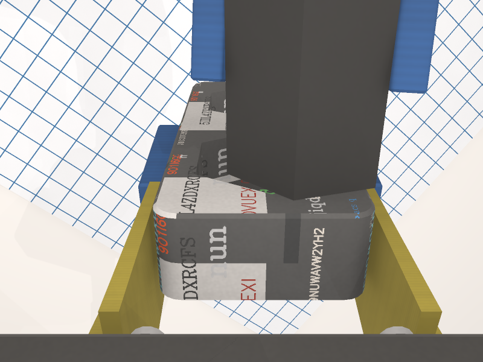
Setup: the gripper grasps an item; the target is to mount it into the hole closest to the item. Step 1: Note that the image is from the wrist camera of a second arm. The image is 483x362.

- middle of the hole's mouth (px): (267, 157)
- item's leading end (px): (303, 163)
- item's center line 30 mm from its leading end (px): (312, 20)
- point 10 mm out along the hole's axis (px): (268, 115)
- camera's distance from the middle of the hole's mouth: 11.0 cm
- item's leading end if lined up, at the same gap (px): (267, 156)
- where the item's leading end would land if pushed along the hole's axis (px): (303, 164)
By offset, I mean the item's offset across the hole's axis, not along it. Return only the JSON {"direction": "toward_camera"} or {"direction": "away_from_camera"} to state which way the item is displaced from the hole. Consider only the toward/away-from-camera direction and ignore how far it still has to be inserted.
{"direction": "toward_camera"}
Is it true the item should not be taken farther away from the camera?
No
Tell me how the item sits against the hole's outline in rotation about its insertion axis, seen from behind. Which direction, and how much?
Clockwise, 13 degrees
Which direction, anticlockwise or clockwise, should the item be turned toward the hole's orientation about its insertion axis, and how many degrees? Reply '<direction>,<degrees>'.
anticlockwise,13
